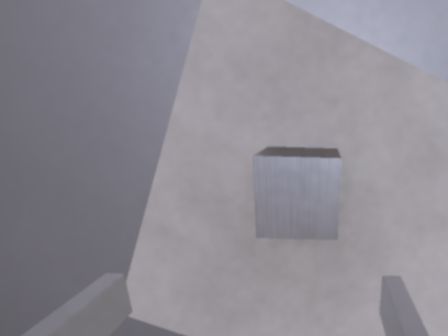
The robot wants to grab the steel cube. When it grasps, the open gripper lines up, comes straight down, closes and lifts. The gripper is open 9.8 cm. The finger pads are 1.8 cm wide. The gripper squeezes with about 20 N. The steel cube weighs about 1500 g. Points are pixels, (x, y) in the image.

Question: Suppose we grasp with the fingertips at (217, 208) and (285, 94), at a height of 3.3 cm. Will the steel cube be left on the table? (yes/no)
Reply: yes
